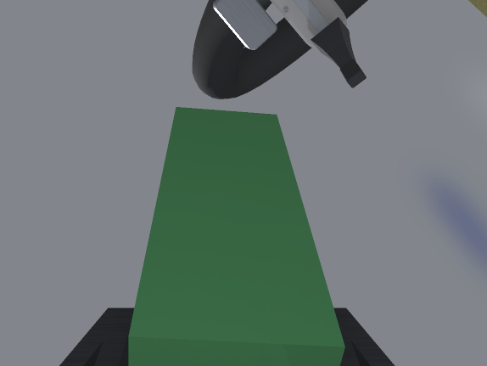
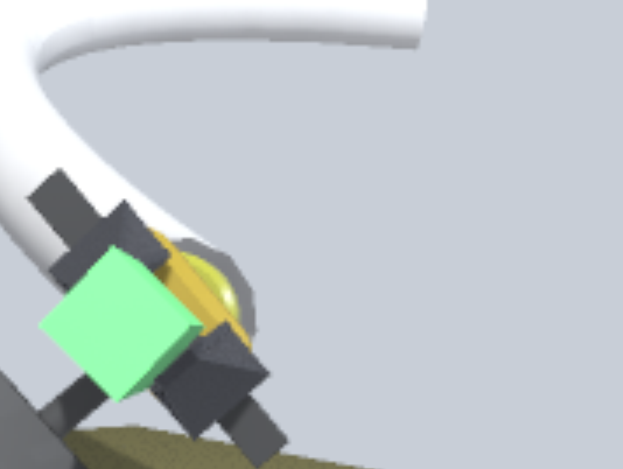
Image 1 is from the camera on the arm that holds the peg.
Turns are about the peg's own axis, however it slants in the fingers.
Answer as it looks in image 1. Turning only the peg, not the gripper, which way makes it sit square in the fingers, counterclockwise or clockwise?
counterclockwise

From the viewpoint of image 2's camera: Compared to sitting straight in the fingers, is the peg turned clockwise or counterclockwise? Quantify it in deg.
5.1 degrees counterclockwise

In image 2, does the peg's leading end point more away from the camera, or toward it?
toward

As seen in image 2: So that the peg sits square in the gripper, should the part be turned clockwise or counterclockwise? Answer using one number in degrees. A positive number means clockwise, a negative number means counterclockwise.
+5.1
